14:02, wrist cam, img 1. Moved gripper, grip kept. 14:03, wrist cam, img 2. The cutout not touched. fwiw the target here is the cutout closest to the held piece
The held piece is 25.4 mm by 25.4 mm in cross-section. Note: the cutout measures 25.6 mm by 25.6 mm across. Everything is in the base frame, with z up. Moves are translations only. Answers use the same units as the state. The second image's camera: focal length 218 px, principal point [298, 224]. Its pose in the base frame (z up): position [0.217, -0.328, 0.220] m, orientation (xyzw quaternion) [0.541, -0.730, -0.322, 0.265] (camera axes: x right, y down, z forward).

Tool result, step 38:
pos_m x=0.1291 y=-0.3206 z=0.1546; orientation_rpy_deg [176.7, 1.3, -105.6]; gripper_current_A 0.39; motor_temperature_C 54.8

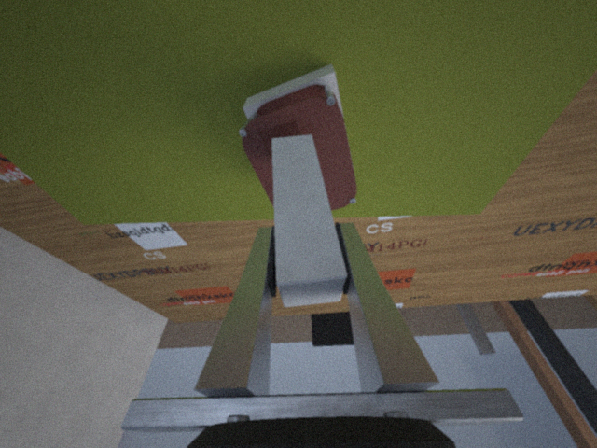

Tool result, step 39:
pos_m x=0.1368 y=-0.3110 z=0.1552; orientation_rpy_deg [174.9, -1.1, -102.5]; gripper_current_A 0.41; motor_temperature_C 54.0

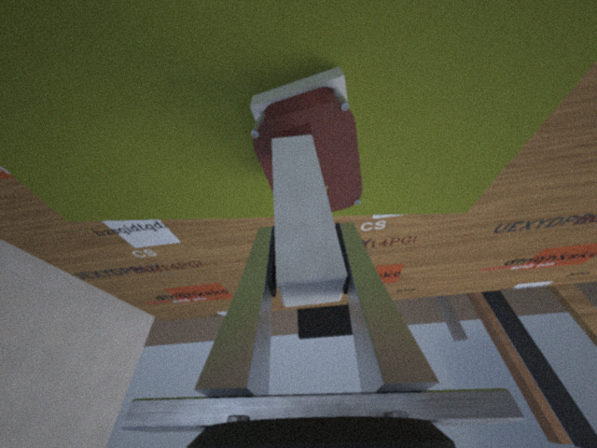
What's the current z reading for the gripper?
0.1552 m
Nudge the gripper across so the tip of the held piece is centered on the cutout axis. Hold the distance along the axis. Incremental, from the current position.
x=-0.0006 y=-0.0013 z=0.0001
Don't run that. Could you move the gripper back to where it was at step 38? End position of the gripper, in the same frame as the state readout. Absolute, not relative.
x=0.1291 y=-0.3206 z=0.1546
